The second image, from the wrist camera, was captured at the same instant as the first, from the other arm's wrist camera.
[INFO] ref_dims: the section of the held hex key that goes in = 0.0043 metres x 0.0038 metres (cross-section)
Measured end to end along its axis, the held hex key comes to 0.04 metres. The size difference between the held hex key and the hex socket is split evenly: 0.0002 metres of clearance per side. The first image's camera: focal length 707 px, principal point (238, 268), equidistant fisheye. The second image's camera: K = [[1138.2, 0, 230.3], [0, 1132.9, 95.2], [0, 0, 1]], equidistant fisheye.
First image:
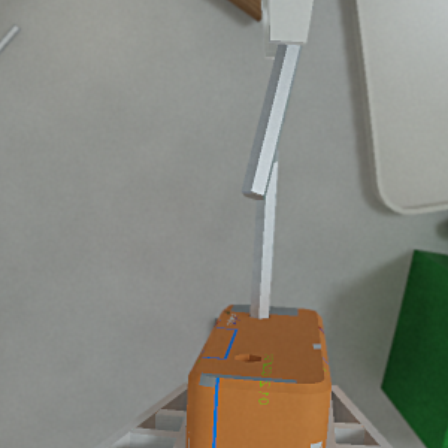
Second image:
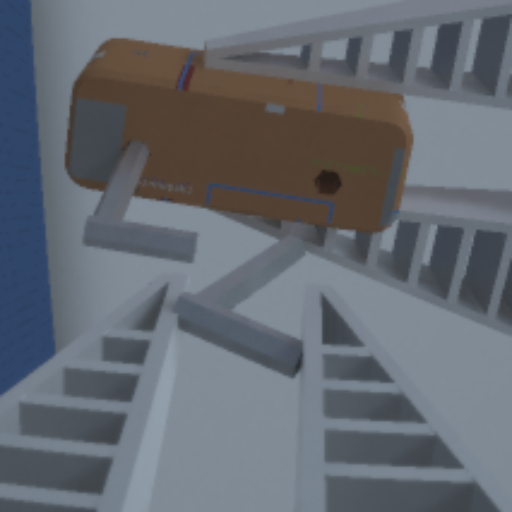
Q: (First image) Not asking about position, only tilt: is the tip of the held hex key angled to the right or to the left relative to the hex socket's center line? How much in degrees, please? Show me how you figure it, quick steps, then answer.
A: Tip at (252, 196)
20 mm back along its center line: (280, 86)
If it were straight, that would be at (259, 73)
The difference has a component of 21.7 px to the right
At about 6.04 px/mm, that's 21.7 / 6.04 = 3.6 mm
Its rear end leans asin(3.6 / 20) = 10° that way, so its tip points to the left
Answer: left, 10°
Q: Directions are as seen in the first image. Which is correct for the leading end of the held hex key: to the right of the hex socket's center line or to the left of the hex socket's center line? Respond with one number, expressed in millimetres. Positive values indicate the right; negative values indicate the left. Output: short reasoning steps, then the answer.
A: Tip at (252, 196), hex socket at (248, 358)
Gap along the axis ≈ 25.6 mm
Pushed straight in, it lands at (244, 349)
Its miss has a component of 4.4 px to the left
Scale that way ≈ 6.1 px/mm
Offset = 4.4 / 6.1 = 0.7 mm
Answer: -0.7
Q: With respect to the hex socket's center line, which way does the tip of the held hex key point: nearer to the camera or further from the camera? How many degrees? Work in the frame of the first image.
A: nearer, 17°
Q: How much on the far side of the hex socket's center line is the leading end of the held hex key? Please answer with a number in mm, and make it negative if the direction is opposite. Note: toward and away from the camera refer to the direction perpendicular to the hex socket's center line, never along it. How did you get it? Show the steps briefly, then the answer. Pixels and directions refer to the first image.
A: The first image: tip at (252, 196), hex socket at (248, 358)
The second image: tip at (292, 248), hex socket at (328, 182)
Let g be the gap along the axis, d the offset away from the first image's camera, and s the offset to the right in the first image
s ≈ -0.7 mm
In the first image it looks 26.0 mm out along the axis: 0.96 g + 0.27 d = 26.0
In the second image it looks -5.3 mm across the axis (right is positive): -0.99 d + 0.14 s = -5.3
Solving: g = 25.6 mm, d = 5.3 mm
Answer: 5.3
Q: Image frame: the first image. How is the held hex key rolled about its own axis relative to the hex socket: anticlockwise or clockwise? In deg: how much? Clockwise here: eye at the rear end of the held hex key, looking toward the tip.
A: clockwise, 7°
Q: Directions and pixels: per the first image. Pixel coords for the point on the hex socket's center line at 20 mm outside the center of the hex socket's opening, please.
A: (255, 234)
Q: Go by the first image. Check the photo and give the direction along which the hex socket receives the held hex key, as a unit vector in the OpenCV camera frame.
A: [-0.05, 0.99, 0.15]
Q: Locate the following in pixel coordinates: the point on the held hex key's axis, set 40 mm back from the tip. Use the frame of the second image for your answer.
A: (187, 320)
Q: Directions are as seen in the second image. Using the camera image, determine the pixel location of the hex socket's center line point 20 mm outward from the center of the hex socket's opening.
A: (329, 231)
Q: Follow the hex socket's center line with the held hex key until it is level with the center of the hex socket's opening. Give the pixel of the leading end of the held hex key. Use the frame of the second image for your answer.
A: (295, 183)
